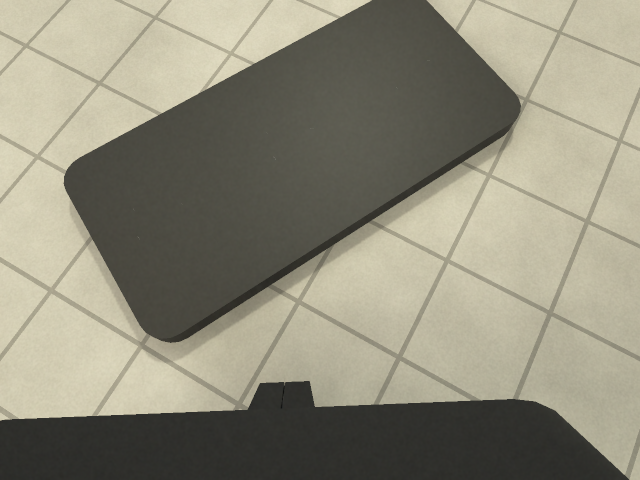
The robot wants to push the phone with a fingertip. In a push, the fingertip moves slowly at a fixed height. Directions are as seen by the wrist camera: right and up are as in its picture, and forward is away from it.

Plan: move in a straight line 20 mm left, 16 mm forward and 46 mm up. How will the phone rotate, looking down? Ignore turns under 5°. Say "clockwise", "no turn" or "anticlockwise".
clockwise
